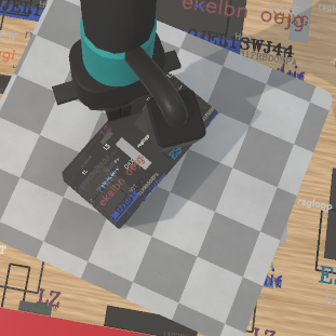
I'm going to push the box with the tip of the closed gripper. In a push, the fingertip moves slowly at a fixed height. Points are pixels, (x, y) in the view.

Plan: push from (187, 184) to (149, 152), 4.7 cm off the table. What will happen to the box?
It slides along with almost no turn.
